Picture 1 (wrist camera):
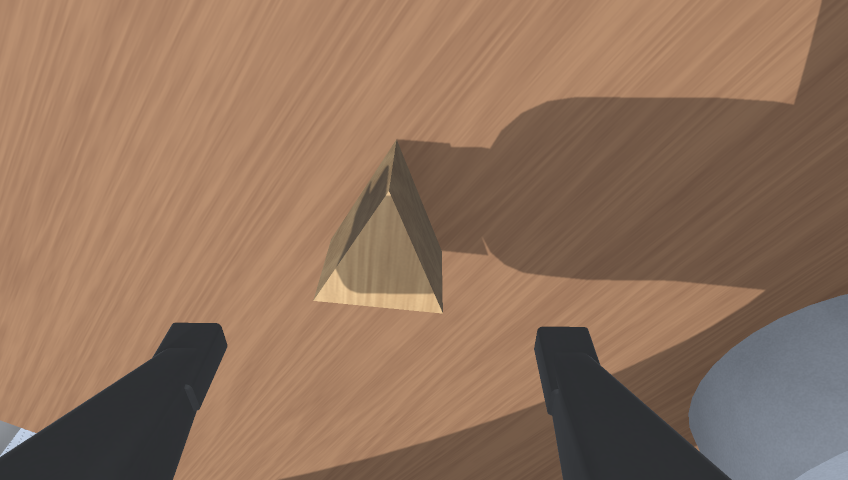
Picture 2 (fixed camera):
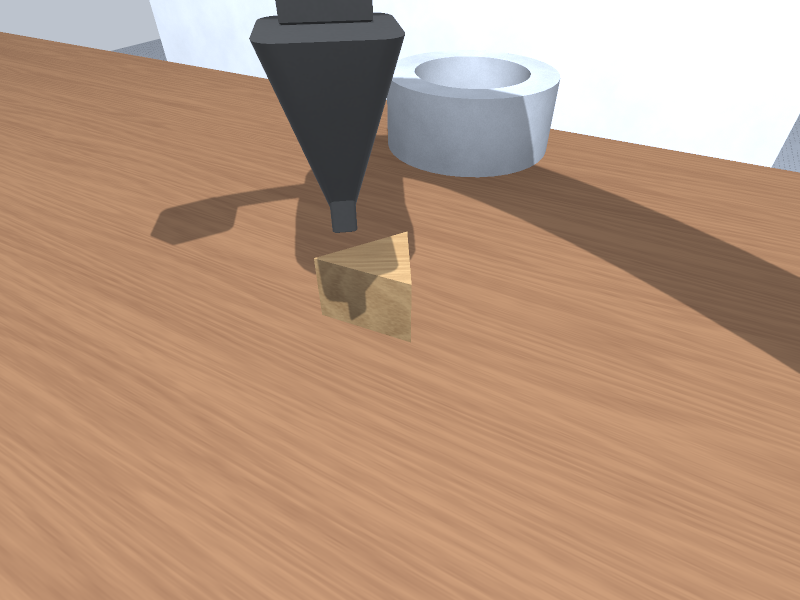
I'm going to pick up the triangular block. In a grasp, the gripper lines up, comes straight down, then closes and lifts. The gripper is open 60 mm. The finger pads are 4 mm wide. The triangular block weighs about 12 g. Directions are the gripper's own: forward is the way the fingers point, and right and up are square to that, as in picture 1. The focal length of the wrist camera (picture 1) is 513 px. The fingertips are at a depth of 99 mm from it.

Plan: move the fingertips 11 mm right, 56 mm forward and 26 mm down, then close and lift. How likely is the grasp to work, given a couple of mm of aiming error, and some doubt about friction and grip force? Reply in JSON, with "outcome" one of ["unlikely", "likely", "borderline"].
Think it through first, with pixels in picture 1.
Open fingertips: (340, 264) and (532, 266)
Their height above the table: 8 mm
Way in: a finger hits the triangular block at (322, 301).
Answer: {"outcome": "unlikely"}

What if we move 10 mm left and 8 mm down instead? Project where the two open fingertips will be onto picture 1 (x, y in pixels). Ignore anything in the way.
(187, 361) and (482, 365)

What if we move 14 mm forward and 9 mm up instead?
(237, 256) and (529, 258)

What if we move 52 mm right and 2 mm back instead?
(497, 344) and (816, 348)

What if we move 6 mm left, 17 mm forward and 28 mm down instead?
(249, 364) and (487, 367)

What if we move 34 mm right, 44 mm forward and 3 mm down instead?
(408, 224) and (635, 226)

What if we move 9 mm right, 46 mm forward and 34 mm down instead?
(330, 305) and (527, 307)

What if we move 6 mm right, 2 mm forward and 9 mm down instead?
(265, 358) and (556, 361)
